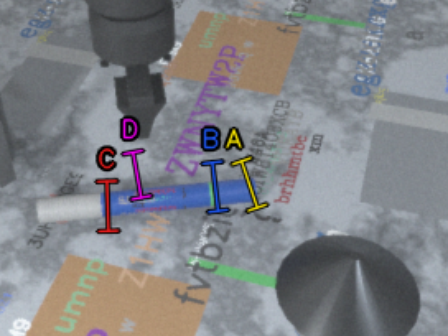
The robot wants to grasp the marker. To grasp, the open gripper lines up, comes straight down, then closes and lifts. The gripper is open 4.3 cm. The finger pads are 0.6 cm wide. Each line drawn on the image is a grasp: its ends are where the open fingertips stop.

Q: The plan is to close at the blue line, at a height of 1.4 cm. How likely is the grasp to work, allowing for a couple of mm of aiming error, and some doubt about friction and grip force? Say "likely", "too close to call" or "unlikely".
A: unlikely
